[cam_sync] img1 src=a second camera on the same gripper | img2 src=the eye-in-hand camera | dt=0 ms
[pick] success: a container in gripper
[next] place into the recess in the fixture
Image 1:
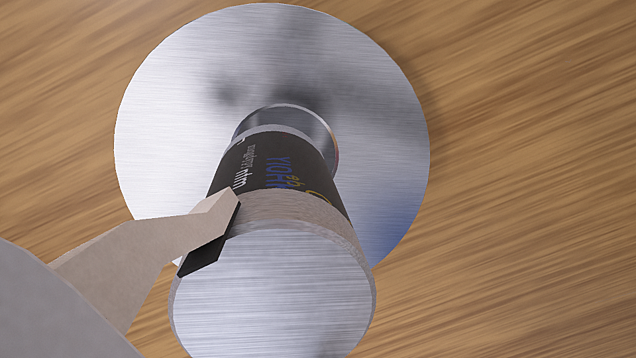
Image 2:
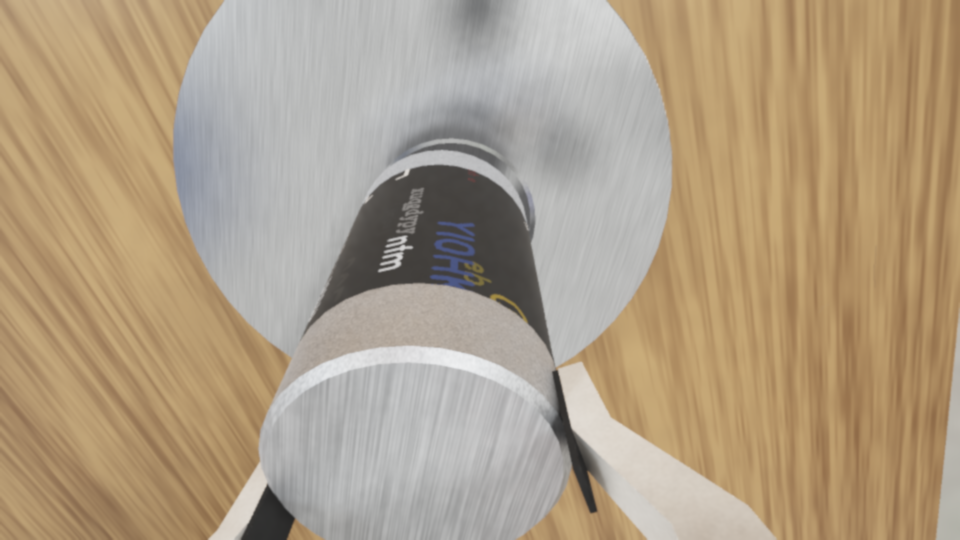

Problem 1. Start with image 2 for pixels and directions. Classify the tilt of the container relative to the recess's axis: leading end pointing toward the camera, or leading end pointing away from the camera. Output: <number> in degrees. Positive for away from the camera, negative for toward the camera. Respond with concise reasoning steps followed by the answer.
If it were straight, the container would be seen about 21° from end-on
It's seen about 26° from end-on
Its tail end leans 26 - 21 = 5° away from the camera, so its leading end points toward the camera
Answer: -5
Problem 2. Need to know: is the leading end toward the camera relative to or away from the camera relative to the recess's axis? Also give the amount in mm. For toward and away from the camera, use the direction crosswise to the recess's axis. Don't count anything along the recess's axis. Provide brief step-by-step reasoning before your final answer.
Image 2: leading end at [444, 228], recess at [452, 222]
Image 1: leading end at [273, 175], recess at [284, 158]
Let g be the gap along the axis, d the offset away from image 2's camera, and s the offset to the right in image 2
s ≈ -3.0 mm
In image 2 it looks 2.9 mm out along the axis: 0.35 g + 0.94 d + 0.02 s = 2.9
In image 1 it looks 11.3 mm out along the axis: 0.34 g - 0.13 d - 0.93 s = 11.3
Solving: g = 23.0 mm, d = -5.4 mm
Answer: 5.4 mm toward
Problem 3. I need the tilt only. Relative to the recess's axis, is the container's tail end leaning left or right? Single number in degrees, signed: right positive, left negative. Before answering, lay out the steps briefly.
Leading end at [444, 228]
50 mm back along its center line: [436, 300]
If it were straight, that would be at [434, 288]
The difference has a component of 3.2 px right
At about 3.28 px/mm, that's 3.2 / 3.28 = 1.0 mm
Its tail end leans asin(1.0 / 50) = 1° that way, so its leading end points left
Answer: +1
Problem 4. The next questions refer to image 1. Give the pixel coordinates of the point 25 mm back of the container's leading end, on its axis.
[274, 192]
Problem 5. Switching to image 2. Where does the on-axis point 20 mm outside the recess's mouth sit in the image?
[450, 240]
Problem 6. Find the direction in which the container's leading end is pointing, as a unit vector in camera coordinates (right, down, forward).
[-0.01, -0.50, 0.86]
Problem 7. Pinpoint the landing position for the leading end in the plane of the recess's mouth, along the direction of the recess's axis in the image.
[447, 209]
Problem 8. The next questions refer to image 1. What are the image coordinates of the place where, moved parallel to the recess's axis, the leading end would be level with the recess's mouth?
[276, 162]
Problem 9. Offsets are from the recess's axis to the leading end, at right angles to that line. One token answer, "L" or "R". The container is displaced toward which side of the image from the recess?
L
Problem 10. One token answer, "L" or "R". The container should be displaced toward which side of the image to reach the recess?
R
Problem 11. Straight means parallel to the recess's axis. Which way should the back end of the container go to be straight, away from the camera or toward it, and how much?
Away from the camera, 2 degrees.
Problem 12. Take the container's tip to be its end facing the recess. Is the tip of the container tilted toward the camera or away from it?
away
